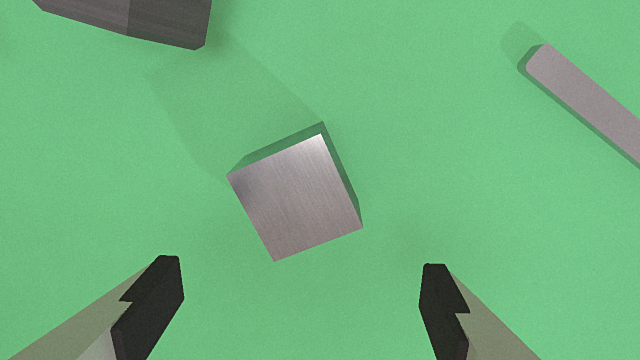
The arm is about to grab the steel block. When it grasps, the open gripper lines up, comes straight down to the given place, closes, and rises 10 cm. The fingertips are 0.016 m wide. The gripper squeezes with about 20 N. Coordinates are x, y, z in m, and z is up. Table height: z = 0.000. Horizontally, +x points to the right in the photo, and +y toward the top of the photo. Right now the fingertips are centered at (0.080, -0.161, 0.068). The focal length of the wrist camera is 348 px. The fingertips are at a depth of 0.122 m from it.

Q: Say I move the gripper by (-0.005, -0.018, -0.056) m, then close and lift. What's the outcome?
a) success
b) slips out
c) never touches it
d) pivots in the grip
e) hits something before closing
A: b

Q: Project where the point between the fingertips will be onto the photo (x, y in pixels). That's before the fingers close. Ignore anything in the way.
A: (301, 247)

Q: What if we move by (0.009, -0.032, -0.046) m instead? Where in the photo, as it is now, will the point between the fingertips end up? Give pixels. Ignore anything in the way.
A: (327, 282)
